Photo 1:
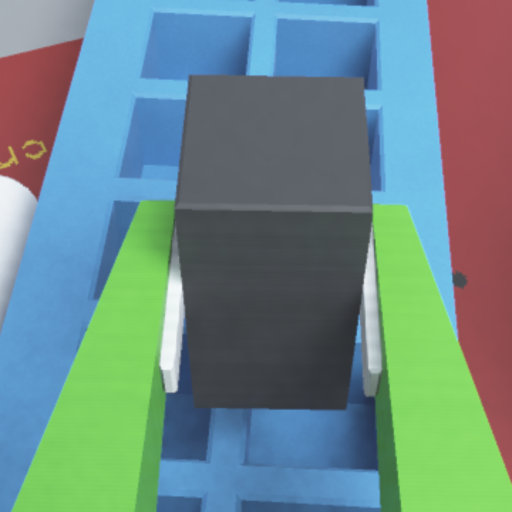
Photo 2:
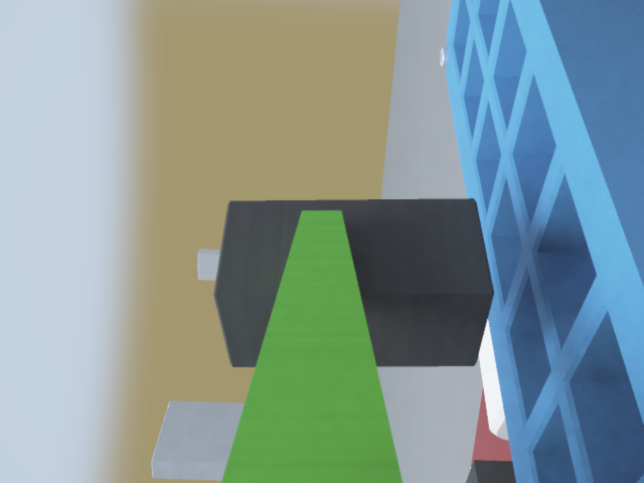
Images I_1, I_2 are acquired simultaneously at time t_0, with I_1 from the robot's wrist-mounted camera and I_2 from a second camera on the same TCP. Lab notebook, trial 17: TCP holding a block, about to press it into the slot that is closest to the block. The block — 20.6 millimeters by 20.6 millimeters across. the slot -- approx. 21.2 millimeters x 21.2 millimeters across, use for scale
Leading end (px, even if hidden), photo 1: [271, 345]
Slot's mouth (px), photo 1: [318, 398]
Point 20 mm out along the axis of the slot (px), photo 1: [327, 325]
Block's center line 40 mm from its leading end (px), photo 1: [274, 154]
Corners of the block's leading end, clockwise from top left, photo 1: [206, 287], [337, 289], [342, 409], [198, 406]
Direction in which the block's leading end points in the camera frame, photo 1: [-0.01, 0.68, 0.74]
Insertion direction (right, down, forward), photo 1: [-0.03, 0.67, 0.74]
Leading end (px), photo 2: [476, 282]
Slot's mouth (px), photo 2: [559, 261]
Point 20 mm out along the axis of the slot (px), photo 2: [436, 262]
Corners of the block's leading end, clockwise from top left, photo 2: [476, 202], [494, 292], [476, 362], [462, 274]
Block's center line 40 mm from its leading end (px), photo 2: [245, 284]
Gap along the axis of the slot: 12.1 mm
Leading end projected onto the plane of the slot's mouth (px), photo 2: [547, 282]
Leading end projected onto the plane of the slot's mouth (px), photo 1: [269, 387]

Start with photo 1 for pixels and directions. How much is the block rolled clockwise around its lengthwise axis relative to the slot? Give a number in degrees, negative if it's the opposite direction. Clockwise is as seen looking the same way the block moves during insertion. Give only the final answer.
-2

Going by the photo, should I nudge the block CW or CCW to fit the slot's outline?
Nudge it 2° CW.

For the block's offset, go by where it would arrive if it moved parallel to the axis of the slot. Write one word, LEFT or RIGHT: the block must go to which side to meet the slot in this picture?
RIGHT

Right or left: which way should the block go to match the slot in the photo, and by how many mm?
Right, 7.5 mm

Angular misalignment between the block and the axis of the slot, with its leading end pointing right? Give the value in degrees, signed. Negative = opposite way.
1

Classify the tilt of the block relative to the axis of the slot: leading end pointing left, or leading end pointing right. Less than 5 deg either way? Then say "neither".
neither

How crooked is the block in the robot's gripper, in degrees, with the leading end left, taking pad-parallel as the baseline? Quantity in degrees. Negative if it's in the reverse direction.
0

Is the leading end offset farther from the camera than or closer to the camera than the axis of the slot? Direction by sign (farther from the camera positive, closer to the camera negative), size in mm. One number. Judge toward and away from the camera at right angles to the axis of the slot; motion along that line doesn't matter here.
1.1

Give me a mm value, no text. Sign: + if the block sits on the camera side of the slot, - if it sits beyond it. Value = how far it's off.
-1.1
